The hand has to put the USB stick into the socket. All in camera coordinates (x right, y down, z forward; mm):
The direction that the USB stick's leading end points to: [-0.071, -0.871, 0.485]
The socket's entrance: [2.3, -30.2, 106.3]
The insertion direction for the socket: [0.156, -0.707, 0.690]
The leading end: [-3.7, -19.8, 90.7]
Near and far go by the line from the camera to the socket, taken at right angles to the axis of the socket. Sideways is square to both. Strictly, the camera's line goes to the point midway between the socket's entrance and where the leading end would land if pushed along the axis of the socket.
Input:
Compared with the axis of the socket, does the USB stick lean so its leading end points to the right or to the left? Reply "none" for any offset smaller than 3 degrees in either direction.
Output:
left
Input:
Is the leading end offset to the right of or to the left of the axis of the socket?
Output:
left
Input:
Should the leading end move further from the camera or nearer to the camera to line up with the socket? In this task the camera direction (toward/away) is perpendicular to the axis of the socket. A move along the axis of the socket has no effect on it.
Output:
further
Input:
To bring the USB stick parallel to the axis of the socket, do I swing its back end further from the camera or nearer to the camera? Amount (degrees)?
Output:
12 degrees nearer
